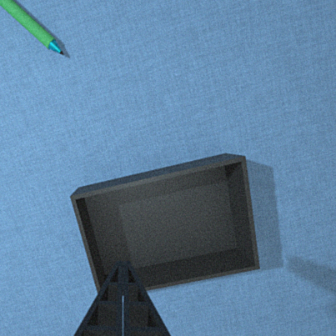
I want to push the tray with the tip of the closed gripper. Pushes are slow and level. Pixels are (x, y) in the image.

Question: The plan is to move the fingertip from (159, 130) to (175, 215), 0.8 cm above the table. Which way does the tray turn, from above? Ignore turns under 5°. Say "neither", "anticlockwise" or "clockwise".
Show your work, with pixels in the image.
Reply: In the image, it goes mostly down.
The center of mass is at (162, 223).
The push's line passes right of the center of mass.
Pushing down, right of the center of mass, turns it clockwise.
Answer: clockwise
